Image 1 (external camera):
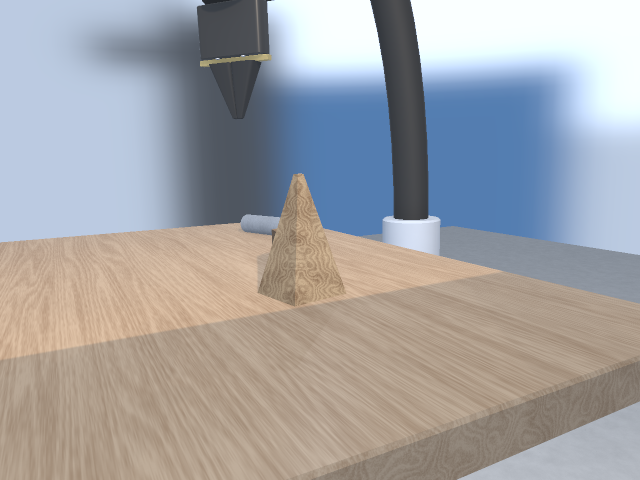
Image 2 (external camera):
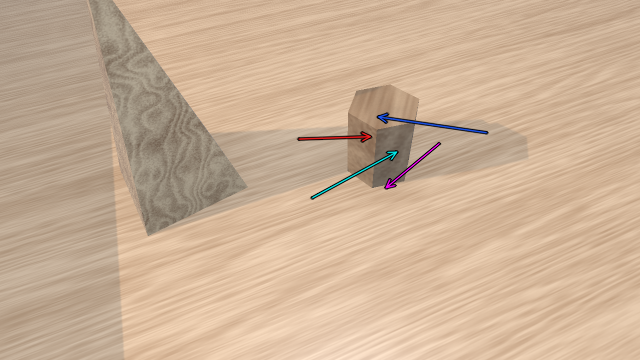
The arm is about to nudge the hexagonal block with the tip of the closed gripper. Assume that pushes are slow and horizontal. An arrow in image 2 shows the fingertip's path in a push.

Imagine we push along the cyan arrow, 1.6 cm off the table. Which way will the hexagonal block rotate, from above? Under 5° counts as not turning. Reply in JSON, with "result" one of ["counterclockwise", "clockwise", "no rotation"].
{"result": "counterclockwise"}
